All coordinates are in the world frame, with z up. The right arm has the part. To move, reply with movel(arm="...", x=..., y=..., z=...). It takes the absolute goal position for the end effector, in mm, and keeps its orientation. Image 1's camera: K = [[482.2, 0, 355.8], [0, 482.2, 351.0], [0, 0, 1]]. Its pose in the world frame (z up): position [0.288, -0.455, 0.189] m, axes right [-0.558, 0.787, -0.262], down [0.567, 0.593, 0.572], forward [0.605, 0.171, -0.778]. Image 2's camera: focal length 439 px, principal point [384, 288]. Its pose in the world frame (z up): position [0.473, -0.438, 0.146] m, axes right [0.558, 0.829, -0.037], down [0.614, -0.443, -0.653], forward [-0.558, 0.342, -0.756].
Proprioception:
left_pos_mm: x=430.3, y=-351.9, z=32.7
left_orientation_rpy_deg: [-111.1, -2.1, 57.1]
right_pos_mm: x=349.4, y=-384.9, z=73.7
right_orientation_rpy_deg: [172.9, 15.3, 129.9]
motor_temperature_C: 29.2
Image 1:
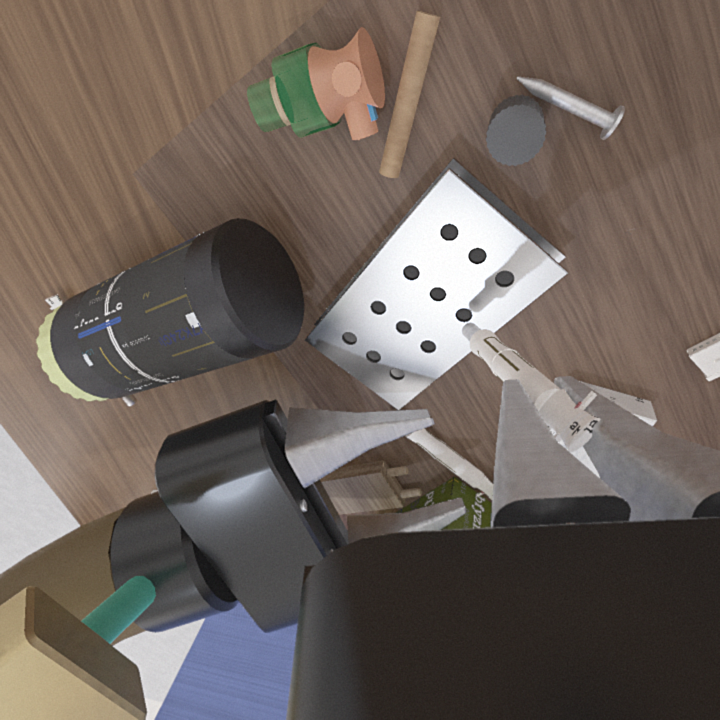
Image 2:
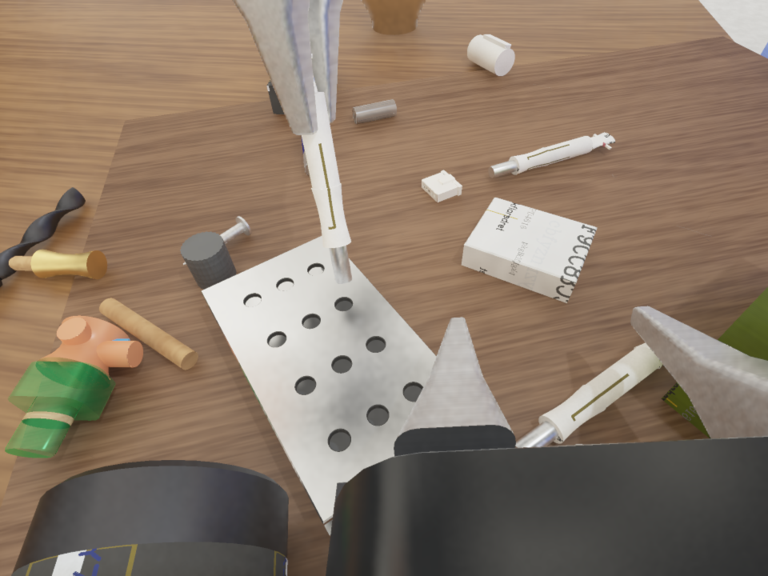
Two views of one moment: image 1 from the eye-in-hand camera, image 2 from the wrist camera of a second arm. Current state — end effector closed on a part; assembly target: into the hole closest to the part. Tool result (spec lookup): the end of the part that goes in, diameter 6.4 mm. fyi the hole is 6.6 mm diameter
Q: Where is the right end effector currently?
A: x=349.4, y=-384.9, z=73.7
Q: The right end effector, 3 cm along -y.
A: movel(arm="right", x=349.4, y=-414.9, z=73.7)
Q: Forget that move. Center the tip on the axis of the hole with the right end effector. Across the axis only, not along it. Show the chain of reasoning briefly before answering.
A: Now at x=349.4, y=-384.9, z=73.7
Move by x=1.7, y=-2.4, z=0.0
x: 349.4 + 1.7 = 351.1
y: -384.9 - 2.4 = -387.3
z: 73.7 + 0.0 = 73.7
Final answer: movel(arm="right", x=351.1, y=-387.3, z=73.7)
